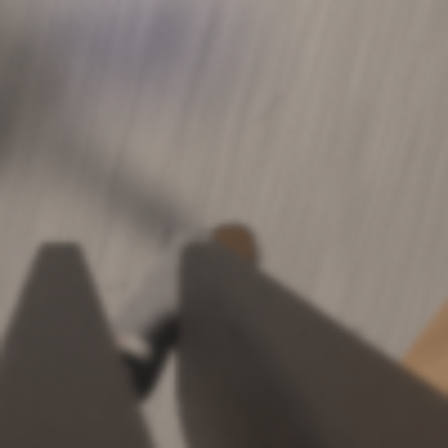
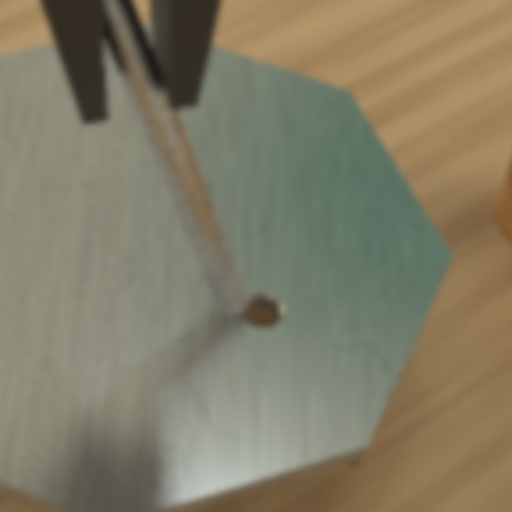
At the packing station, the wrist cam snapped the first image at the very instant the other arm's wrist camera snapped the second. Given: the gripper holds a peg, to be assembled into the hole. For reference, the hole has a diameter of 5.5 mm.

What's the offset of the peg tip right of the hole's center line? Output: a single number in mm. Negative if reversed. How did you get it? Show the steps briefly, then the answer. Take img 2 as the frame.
Tip at (234, 305), hole at (261, 309)
Gap along the axis ≈ 0.8 mm
Pushed straight in, it lands at (233, 308)
Its miss has a component of 28.1 px left
Scale that way ≈ 7.26 px/mm
Offset = 28.1 / 7.26 = 3.9 mm
Final answer: -3.9

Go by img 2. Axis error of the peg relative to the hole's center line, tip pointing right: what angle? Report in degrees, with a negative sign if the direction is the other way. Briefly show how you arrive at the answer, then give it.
Tip at (234, 305)
50 mm back along its center line: (120, 24)
If it were straight, that would be at (260, 30)
The difference has a component of 141.0 px left
At about 8.76 px/mm, that's 141.0 / 8.76 = 16.1 mm
Its back end leans asin(16.1 / 50) = 19° that way, so its tip points right
Final answer: 19
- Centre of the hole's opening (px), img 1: (231, 253)
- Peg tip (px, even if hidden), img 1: (195, 249)
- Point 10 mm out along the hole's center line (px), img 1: (256, 283)
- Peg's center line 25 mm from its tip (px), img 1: (169, 291)
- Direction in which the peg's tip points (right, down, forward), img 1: [0.23, -0.02, 0.97]
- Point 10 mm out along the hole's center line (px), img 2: (267, 263)
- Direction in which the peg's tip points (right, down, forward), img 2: [0.31, 0.65, 0.69]
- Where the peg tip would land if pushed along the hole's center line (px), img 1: (193, 246)

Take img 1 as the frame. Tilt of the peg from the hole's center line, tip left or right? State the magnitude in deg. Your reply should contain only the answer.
17° right

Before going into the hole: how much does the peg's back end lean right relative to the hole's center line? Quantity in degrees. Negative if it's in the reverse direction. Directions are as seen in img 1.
-17
